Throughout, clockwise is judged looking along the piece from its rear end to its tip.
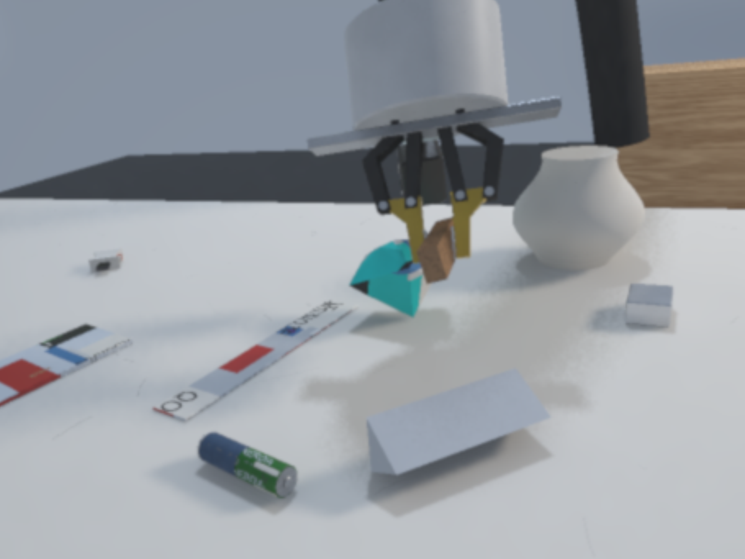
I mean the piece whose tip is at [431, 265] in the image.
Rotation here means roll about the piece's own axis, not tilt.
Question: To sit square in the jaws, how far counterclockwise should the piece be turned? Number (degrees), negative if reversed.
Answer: 10

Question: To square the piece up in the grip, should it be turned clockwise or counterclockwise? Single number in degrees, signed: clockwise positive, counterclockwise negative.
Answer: -10
